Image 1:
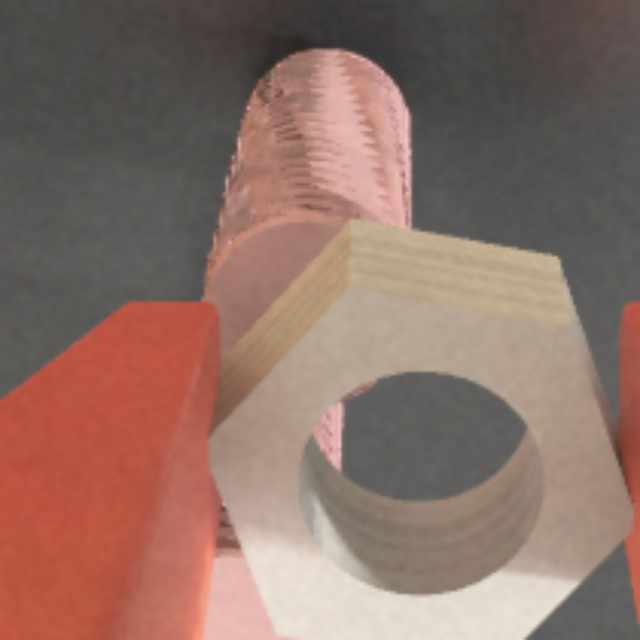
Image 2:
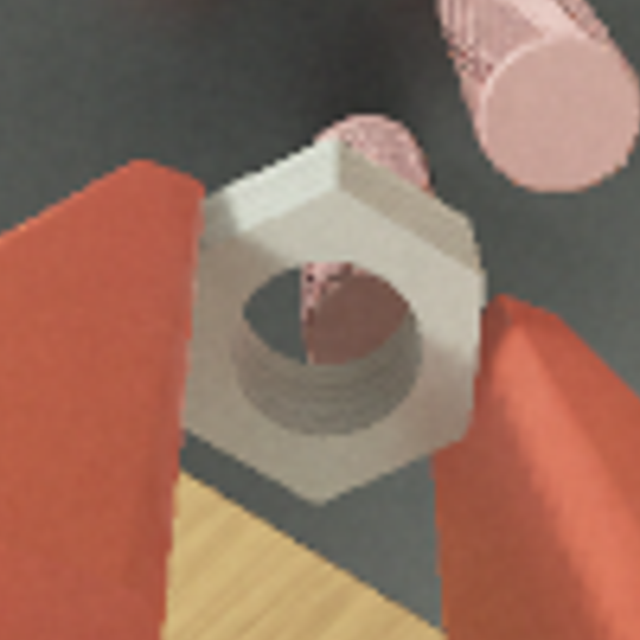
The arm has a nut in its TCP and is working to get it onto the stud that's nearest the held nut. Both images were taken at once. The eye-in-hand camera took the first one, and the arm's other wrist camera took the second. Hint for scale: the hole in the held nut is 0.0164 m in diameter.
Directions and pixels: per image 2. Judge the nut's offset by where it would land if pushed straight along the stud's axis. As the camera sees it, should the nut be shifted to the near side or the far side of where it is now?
the far side
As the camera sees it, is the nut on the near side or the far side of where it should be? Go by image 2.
the near side
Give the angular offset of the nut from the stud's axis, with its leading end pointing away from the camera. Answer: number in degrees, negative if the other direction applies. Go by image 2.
0.0
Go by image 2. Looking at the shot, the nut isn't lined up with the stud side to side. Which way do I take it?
Right
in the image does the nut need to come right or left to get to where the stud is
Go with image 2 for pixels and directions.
right
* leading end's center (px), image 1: (419, 399)
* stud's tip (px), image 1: (305, 314)
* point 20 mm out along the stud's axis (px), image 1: (293, 431)
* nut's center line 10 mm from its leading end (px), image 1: (420, 461)
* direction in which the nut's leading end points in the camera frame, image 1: [-0.01, -0.28, 0.96]
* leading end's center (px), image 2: (324, 285)
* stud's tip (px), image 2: (384, 340)
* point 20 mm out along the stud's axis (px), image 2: (395, 443)
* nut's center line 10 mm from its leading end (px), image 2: (326, 332)
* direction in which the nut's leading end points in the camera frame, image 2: [-0.01, -0.28, 0.96]
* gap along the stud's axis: 0.0043 m
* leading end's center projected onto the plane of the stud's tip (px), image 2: (324, 267)
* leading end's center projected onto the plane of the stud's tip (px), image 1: (418, 375)
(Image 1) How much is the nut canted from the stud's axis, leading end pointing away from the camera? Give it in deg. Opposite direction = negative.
0.0
